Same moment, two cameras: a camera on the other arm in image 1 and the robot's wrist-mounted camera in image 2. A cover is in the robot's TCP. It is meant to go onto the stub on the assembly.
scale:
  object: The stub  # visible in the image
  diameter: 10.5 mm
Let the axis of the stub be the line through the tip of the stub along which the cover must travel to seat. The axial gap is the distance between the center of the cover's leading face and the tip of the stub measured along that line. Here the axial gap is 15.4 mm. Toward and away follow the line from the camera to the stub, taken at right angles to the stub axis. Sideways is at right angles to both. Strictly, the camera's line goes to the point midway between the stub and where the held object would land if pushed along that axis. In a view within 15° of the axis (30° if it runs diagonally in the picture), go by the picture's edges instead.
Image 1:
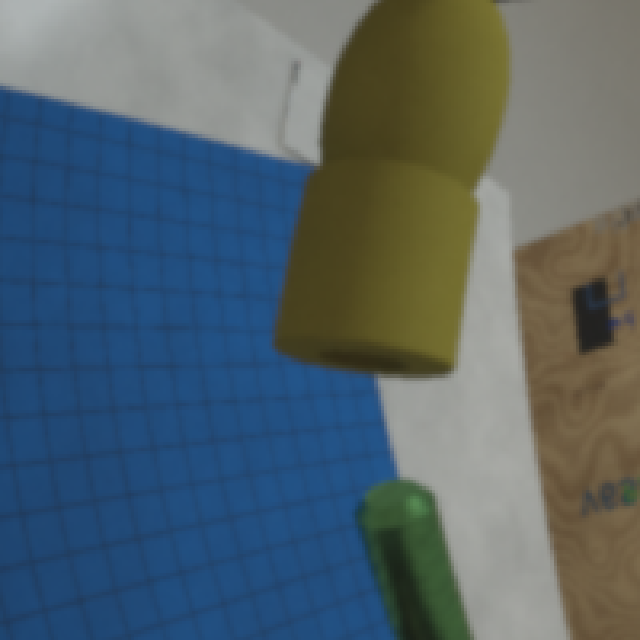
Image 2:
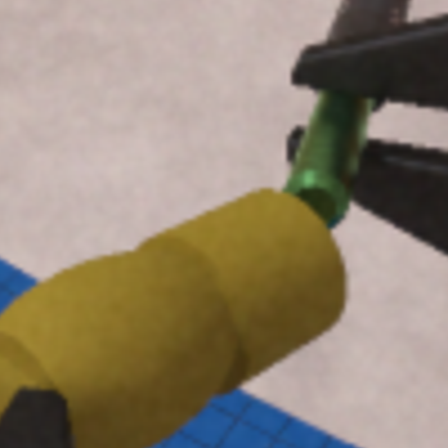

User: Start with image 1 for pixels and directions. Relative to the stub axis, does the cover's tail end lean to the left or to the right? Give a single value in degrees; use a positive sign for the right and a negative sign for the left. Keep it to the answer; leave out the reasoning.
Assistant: 19
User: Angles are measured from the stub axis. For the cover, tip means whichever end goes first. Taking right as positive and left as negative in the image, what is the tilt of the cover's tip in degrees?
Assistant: -19°
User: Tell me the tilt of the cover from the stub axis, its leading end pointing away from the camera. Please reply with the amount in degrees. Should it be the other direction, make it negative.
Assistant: -25
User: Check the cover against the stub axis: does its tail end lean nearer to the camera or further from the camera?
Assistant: further
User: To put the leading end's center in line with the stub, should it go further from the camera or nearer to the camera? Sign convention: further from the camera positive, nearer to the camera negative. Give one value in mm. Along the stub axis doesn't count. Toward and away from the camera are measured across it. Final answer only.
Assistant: -2
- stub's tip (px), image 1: (391, 492)
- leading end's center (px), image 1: (363, 361)
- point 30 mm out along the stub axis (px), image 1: (343, 235)
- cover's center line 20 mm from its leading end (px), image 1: (393, 194)
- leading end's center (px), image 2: (285, 263)
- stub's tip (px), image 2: (313, 207)
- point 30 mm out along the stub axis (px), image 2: (281, 314)
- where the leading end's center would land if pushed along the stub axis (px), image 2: (301, 212)
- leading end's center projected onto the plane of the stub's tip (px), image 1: (390, 484)
